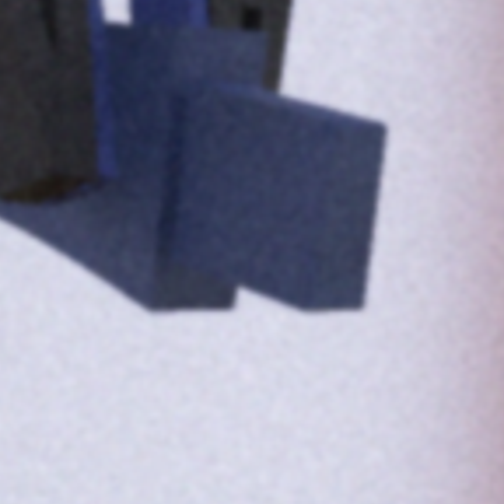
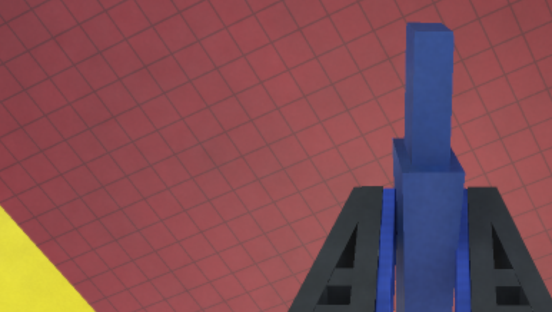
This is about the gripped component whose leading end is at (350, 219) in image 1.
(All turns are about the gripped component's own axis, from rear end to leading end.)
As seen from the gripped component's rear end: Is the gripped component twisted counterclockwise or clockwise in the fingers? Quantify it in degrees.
clockwise, 6°
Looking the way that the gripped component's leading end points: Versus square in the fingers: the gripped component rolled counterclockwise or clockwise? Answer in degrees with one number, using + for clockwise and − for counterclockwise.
+6
